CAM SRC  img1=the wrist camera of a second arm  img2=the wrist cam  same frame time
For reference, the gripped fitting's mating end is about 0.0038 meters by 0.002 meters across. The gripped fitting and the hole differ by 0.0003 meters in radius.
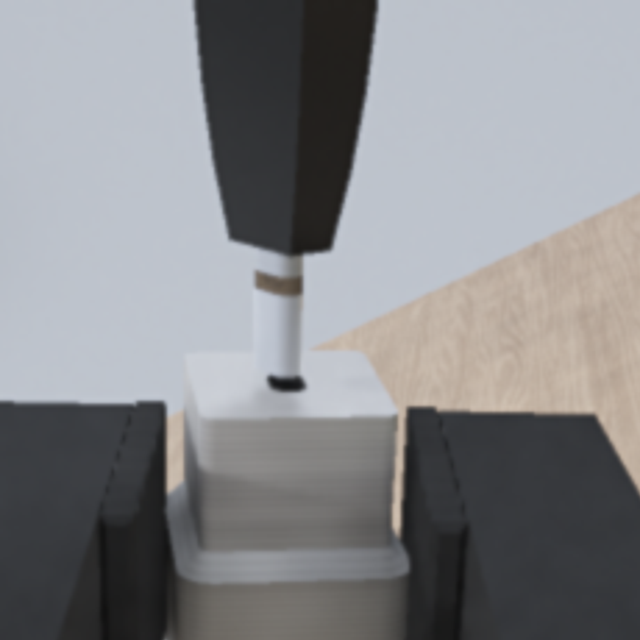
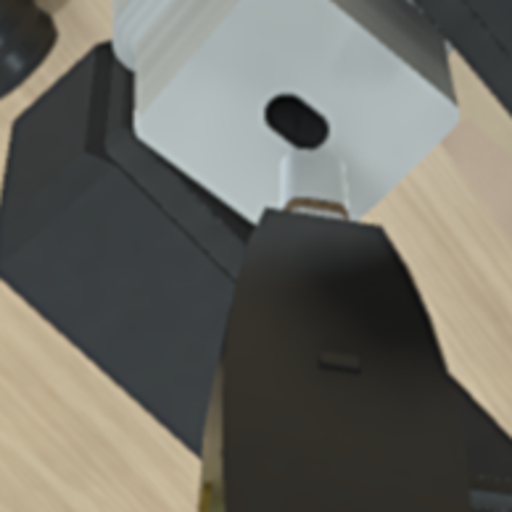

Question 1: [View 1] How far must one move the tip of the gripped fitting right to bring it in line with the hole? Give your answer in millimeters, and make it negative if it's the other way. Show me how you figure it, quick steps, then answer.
Leading end at [277, 370], hole at [286, 382]
Gap along the axis ≈ 1.5 mm
Pushed straight in, it lands at [277, 392]
Its miss has a component of 9.4 px left
Scale that way ≈ 14.75 px/mm
Offset = 9.4 / 14.75 = 0.6 mm
So: 0.6
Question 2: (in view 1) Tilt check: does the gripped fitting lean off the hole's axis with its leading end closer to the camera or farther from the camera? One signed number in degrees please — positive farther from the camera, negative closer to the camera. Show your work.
Leading end at [277, 370]
20 mm back along its center line: [282, 54]
If it were straight, that would be at [285, 55]
The difference has a component of 1.5 px farther from the camera
At about 2.12 px/mm, that's 1.5 / 2.12 = 0.7 mm
Its rear end leans asin(0.7 / 20) = 2° that way, so its leading end points closer to the camera
So: -2
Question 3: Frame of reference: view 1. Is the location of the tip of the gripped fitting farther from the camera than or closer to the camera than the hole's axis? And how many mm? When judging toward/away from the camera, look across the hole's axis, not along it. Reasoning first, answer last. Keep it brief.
View 1: leading end at [277, 370], hole at [286, 382]
View 2: leading end at [312, 166], hole at [296, 122]
Let g be the gap along the axis, d the offset away from view 1's camera, and s the offset to the right in view 1
s ≈ -0.6 mm
In view 1 it looks 0.8 mm out along the axis: 0.95 g + 0.3 d = 0.8
In view 2 it looks 2.6 mm out along the axis: 0.49 g - 0.72 d - 0.49 s = 2.6
Solving: g = 1.5 mm, d = -2.2 mm
So: closer, 2.2 mm
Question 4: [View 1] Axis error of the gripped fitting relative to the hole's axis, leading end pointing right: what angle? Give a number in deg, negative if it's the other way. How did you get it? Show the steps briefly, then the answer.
Leading end at [277, 370]
20 mm back along its center line: [282, 54]
If it were straight, that would be at [285, 55]
The difference has a component of 2.8 px left
At about 16.18 px/mm, that's 2.8 / 16.18 = 0.2 mm
Its rear end leans asin(0.2 / 20) = 1° that way, so its leading end points right
So: 1
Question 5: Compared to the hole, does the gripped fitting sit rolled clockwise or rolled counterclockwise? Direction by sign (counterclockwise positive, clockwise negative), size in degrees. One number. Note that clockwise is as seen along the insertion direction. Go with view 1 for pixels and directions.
30
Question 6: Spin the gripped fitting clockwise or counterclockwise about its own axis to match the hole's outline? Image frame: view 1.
clockwise
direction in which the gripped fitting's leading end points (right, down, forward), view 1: [-0.02, 0.91, 0.42]
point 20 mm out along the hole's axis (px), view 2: [316, 322]
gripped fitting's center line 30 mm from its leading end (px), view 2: [329, 485]
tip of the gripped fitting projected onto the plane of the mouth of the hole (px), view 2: [311, 153]
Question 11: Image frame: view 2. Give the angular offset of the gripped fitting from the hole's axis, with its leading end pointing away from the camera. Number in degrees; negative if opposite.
1
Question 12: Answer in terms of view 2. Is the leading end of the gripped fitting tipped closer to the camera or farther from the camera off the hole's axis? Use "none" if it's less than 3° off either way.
none
